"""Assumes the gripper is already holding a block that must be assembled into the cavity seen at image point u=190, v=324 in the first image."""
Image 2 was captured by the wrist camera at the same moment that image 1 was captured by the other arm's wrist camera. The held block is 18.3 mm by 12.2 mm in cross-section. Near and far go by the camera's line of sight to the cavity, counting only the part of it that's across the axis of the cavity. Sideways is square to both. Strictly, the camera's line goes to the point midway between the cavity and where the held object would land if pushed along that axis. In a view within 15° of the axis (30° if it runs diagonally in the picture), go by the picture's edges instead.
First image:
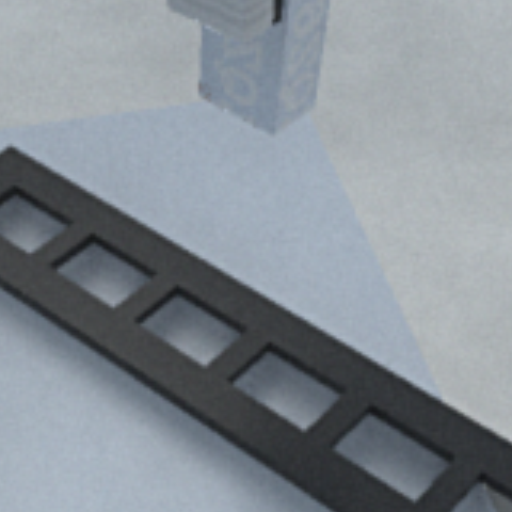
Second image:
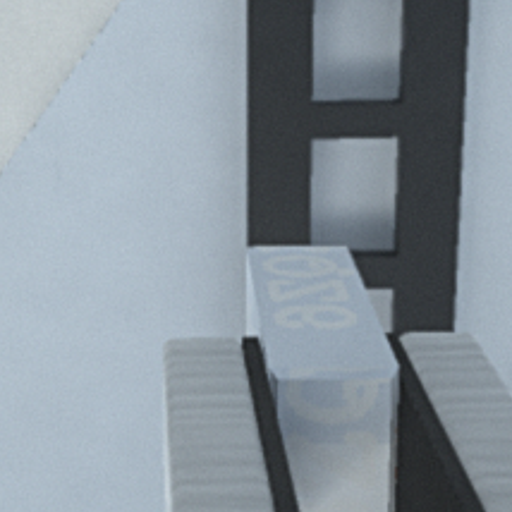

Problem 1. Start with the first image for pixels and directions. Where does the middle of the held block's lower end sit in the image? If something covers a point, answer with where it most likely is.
(255, 105)
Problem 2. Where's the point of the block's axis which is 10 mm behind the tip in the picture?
(260, 57)
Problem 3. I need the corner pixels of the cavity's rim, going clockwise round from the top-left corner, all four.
(133, 320), (177, 284), (248, 328), (204, 366)
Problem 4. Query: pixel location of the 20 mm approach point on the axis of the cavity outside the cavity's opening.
(190, 254)
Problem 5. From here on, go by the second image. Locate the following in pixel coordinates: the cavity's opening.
(355, 199)
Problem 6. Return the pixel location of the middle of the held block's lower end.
(294, 313)
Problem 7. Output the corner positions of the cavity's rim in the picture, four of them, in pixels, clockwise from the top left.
(312, 139), (401, 137), (397, 256), (310, 258)
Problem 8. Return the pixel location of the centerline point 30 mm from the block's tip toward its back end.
(327, 437)
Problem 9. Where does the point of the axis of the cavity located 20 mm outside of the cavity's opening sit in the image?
(380, 244)
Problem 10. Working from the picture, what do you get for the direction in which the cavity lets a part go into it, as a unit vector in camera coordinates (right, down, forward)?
[0.00, -0.24, 0.97]
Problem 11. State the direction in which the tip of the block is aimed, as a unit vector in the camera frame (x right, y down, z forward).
[0.03, -0.22, 0.97]
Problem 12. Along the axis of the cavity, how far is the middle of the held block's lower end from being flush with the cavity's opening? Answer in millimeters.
47.1 mm
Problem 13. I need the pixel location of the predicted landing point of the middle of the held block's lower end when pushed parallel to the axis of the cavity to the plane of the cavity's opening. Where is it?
(255, 190)
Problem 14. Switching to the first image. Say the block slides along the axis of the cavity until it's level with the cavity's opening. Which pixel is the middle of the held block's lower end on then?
(245, 288)
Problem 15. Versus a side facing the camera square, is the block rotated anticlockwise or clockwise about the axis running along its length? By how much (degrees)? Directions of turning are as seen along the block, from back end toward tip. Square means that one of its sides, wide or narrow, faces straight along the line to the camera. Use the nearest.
clockwise, 36°
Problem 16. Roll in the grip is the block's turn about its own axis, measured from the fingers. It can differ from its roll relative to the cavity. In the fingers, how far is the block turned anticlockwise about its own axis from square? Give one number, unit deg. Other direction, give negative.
0
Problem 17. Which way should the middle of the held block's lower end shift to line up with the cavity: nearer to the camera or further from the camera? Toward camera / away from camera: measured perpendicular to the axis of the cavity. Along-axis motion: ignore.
nearer
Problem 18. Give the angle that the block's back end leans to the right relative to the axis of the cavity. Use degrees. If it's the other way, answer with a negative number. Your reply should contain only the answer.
2
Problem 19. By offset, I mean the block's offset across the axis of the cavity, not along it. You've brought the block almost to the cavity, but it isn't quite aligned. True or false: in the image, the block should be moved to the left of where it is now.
True
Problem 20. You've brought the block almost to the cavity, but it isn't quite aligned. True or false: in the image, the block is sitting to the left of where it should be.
False
